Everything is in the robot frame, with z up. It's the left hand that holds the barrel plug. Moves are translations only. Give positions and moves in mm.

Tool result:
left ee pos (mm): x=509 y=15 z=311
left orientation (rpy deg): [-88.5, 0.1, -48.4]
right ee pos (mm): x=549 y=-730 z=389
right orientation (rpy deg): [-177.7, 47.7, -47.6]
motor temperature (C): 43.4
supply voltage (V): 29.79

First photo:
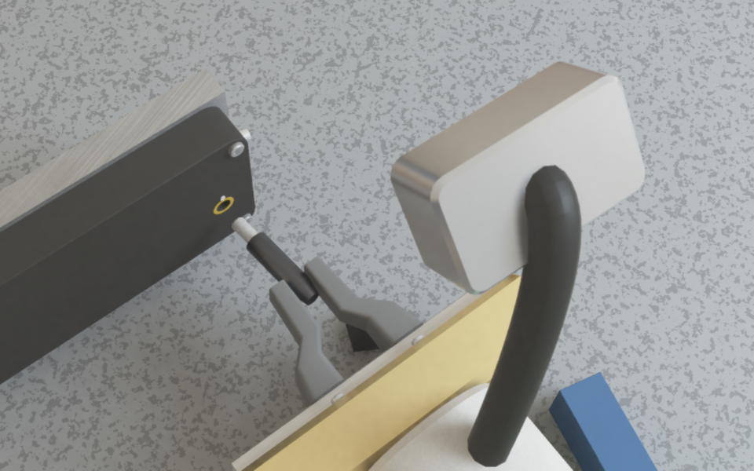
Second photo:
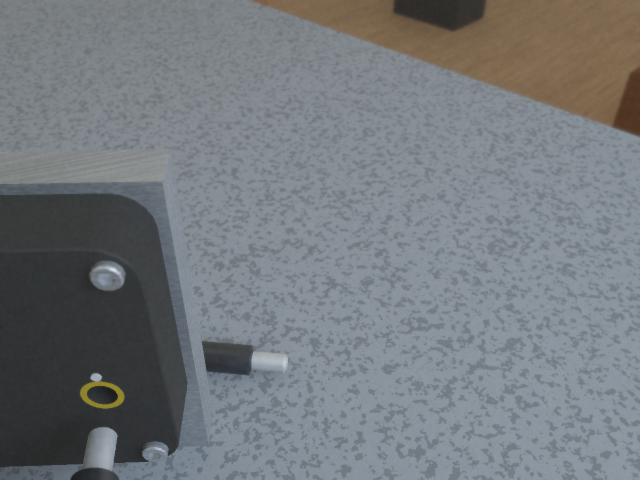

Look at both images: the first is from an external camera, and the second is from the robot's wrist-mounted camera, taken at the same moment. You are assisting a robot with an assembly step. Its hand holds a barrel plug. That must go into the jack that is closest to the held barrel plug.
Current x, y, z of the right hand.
x=549 y=-730 z=389
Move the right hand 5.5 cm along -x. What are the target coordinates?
x=494 y=-730 z=389
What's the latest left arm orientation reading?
[-88.5, 0.1, -48.4]
